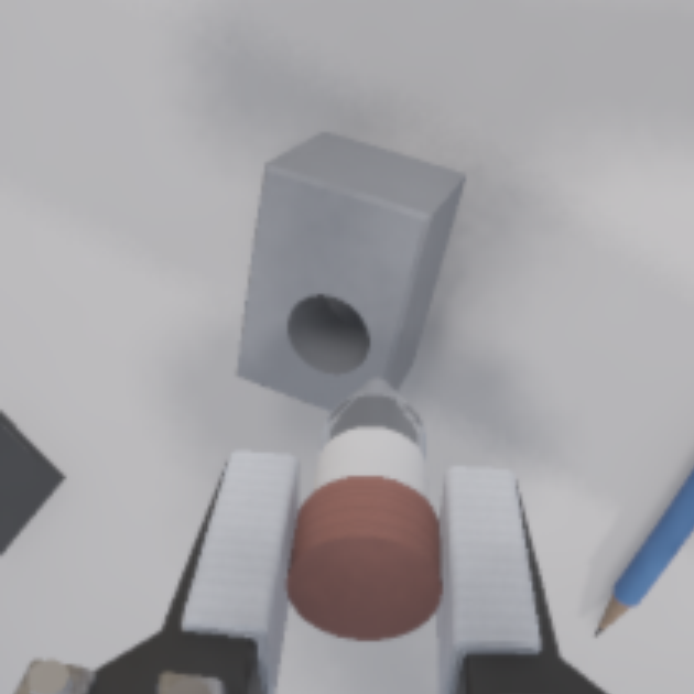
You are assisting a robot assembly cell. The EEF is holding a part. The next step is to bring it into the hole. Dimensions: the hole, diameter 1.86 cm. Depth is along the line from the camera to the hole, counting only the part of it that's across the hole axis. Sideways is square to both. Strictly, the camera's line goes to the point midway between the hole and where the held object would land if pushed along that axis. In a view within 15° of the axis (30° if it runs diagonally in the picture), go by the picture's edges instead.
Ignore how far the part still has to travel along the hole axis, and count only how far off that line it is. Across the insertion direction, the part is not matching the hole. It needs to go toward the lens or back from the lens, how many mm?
Back from the lens, 10.0 mm.

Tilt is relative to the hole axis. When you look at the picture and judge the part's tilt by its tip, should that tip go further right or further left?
The tip should go further right.

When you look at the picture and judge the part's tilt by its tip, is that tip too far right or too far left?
The tip is too far left.

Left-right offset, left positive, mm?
-13.9 mm

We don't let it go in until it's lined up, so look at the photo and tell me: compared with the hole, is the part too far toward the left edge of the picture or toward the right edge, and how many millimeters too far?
Toward the right edge, 13.9 mm

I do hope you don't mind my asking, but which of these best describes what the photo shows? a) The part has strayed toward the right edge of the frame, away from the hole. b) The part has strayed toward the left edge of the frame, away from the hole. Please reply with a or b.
a
